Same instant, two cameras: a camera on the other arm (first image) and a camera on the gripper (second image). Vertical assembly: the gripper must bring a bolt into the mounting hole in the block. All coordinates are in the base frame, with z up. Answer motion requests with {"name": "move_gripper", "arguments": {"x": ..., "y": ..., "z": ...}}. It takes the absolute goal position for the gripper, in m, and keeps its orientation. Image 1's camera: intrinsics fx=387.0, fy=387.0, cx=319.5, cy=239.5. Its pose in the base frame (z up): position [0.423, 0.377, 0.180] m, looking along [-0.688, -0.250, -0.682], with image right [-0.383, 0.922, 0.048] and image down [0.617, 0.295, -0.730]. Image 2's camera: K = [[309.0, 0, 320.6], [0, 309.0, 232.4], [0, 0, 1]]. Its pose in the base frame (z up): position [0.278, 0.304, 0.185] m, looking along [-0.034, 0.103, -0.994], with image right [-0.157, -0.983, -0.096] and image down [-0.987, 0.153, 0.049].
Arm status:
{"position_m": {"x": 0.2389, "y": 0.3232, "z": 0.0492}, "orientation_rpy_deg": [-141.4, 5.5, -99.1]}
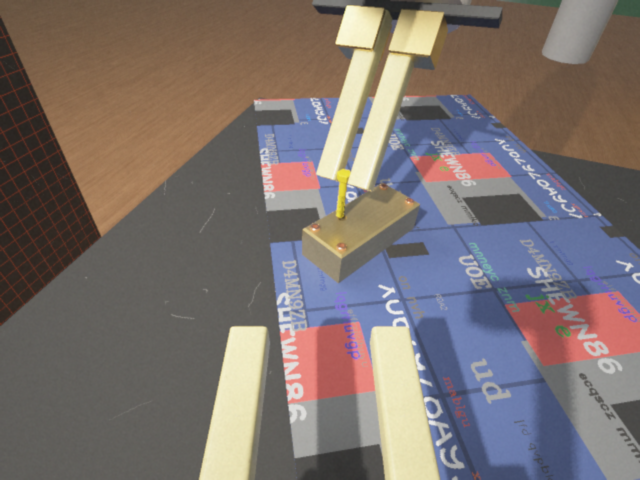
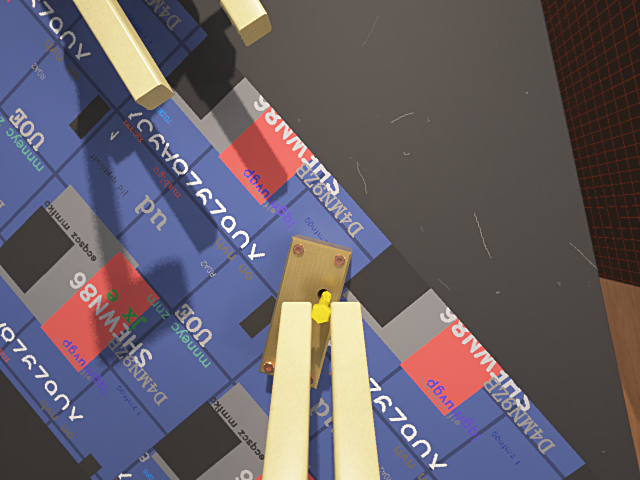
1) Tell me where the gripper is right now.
{"x": 0.2389, "y": 0.3232, "z": 0.0492}

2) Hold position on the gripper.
{"name": "move_gripper", "arguments": {"x": 0.2389, "y": 0.3232, "z": 0.0492}}

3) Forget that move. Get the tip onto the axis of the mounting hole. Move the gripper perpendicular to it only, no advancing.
{"name": "move_gripper", "arguments": {"x": 0.2394, "y": 0.3248, "z": 0.0492}}
